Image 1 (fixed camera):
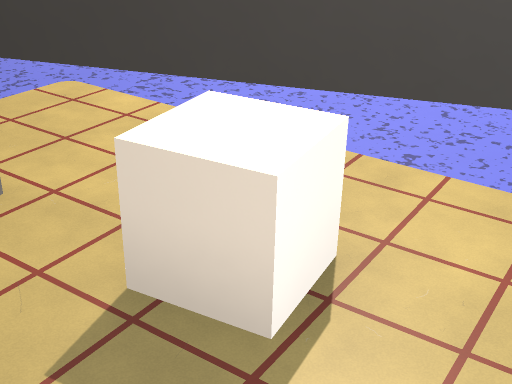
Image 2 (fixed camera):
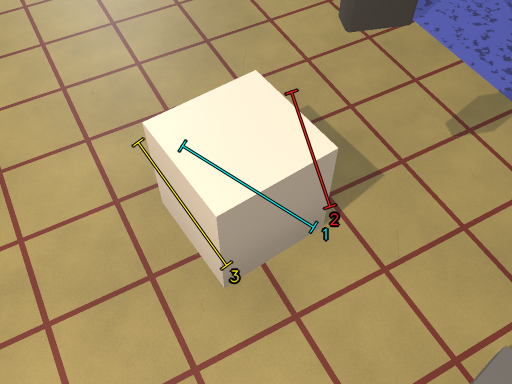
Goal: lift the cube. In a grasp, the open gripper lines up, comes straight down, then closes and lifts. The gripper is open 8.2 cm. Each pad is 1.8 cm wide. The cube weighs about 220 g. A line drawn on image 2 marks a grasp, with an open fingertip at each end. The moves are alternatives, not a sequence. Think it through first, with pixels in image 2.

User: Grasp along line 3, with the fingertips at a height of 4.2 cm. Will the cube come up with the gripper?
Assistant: Open fingertips: [138, 142] and [226, 265]
Way in: clear.
The fingers overlap it by 2.1 cm from their tips.
Width at the pads: 6.2 cm
Once gripped, the pads press on it head-on.
Weight: about 220 g
Center of mass: [240, 178], 3.0 cm horizontally from the middle of where it's gripped
The pads can hold that.
Answer: Yes.

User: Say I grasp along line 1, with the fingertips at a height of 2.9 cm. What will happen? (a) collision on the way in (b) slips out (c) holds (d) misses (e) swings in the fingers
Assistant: Open fingertips: [182, 145] and [313, 227]
Way in: clear.
The fingers overlap it by 3.3 cm from their tips.
Width at the pads: 7.0 cm
Once gripped, the pads press on it about 15° from head-on.
Weight: about 220 g
Center of mass: [240, 178], 0.2 cm horizontally from the middle of where it's gripped
The pads can hold that.
Answer: c
